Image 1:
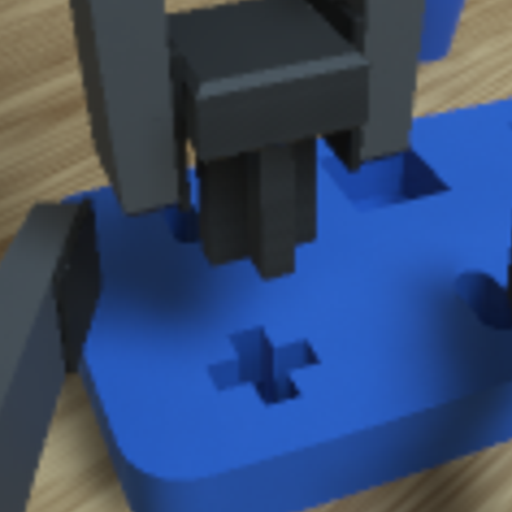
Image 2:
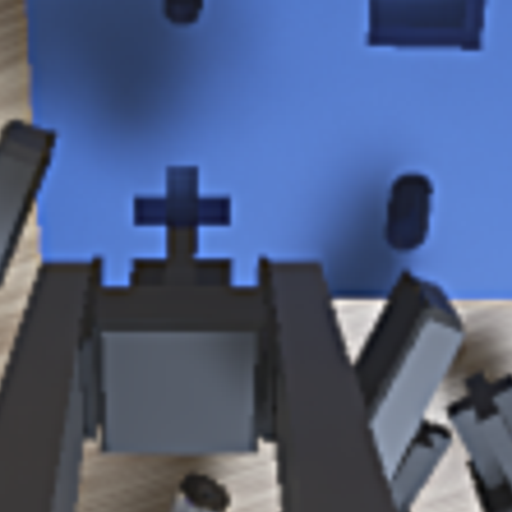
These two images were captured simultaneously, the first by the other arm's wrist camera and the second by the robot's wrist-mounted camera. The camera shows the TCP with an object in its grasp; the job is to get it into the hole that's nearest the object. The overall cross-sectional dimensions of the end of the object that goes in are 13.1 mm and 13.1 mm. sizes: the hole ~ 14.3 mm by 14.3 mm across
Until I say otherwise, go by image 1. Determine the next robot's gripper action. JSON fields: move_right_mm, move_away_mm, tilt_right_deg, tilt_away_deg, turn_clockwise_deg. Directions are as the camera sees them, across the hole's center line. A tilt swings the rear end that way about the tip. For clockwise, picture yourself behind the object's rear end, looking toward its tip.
{"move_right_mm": 0.1, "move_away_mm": -0.4, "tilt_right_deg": 0, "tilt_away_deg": 0, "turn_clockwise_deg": 0}
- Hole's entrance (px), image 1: (263, 364)
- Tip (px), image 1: (258, 245)
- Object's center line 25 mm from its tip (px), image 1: (253, 57)
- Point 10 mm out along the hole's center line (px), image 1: (261, 306)
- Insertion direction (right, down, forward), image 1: [0.00, 0.81, 0.59]
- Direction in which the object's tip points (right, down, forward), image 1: [0.00, 0.81, 0.59]
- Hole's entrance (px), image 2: (181, 210)
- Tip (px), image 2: (181, 271)
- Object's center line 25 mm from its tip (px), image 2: (179, 379)
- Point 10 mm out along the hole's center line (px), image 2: (181, 241)
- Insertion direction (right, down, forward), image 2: [0.01, -0.48, 0.87]
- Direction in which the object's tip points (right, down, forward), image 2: [0.01, -0.48, 0.87]
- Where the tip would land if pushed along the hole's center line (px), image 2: (182, 207)
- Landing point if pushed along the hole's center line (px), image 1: (262, 362)
